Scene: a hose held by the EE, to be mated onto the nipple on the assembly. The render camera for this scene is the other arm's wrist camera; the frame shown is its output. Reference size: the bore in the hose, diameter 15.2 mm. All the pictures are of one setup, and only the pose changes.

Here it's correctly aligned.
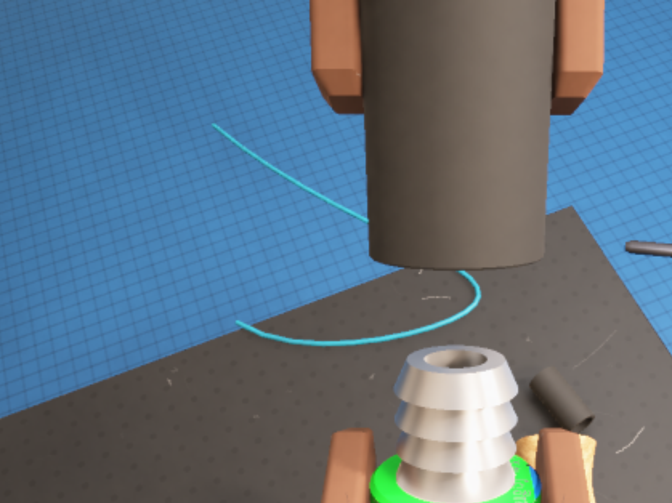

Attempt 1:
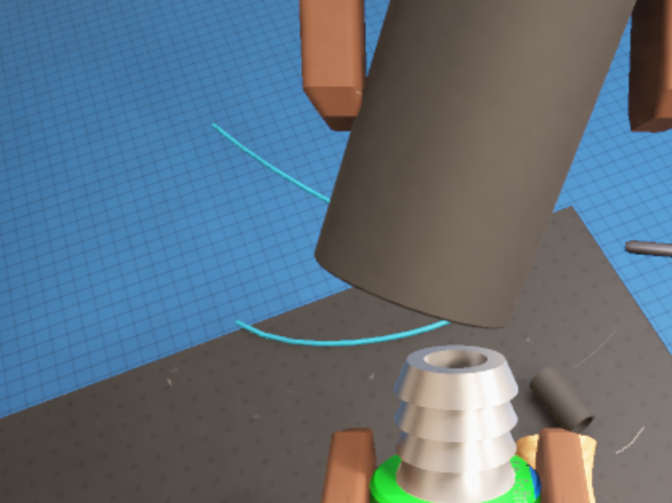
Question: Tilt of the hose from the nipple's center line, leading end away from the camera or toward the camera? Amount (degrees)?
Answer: 1° toward

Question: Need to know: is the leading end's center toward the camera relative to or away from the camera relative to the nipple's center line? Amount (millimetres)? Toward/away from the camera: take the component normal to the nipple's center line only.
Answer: 12.5 mm toward

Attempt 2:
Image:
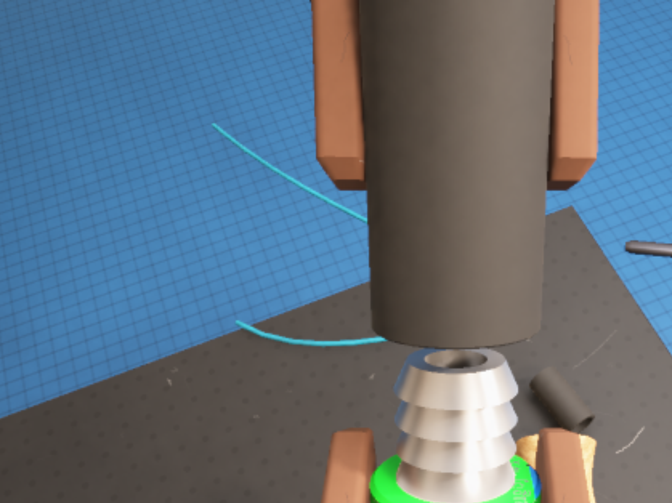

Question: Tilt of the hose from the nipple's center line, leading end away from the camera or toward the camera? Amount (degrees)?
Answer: 0°

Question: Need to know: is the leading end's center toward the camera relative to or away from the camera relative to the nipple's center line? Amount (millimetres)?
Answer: 0.1 mm away

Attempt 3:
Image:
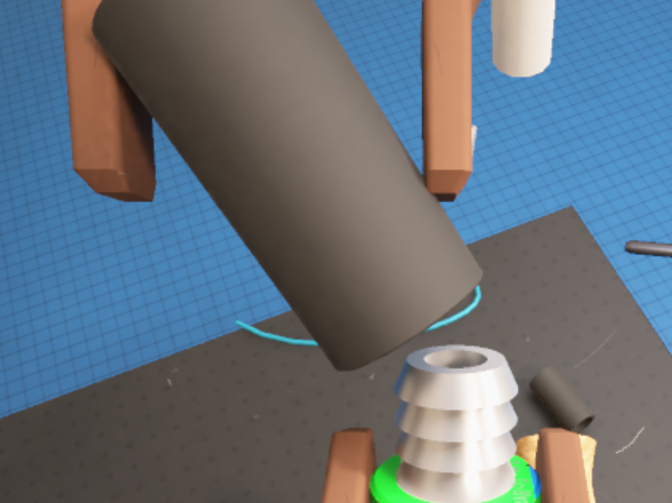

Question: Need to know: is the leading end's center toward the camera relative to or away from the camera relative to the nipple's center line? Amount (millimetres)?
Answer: 2.8 mm toward

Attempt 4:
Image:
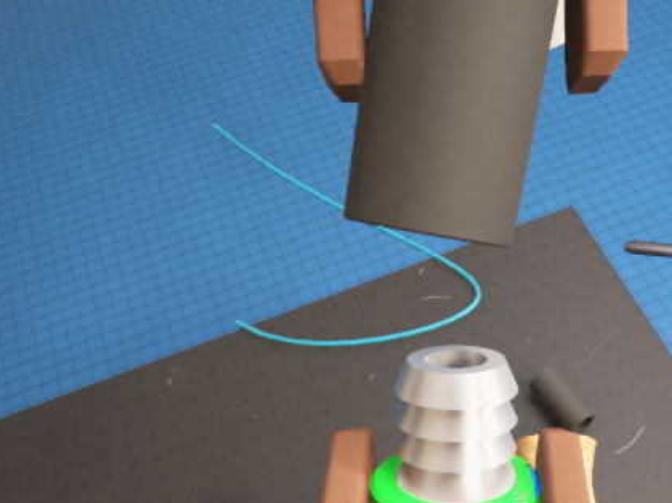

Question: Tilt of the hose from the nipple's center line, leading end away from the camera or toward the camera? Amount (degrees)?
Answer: 6° toward

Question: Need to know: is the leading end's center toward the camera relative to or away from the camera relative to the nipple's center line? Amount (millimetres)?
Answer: 2.6 mm away

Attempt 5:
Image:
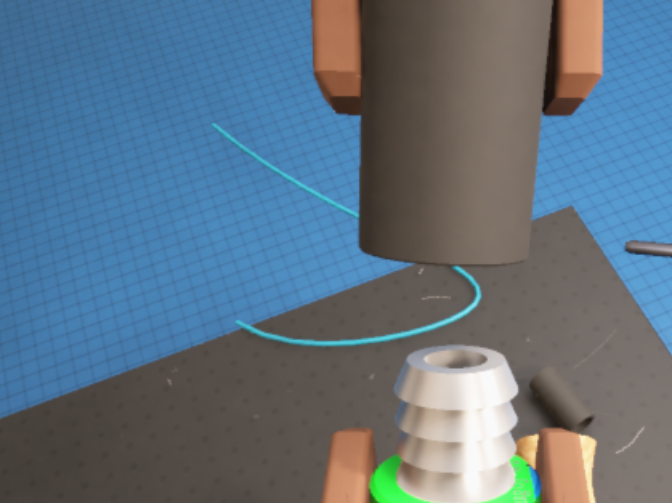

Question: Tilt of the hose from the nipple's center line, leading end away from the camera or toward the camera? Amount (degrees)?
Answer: 0°

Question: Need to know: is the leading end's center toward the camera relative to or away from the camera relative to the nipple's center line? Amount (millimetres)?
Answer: 2.3 mm away
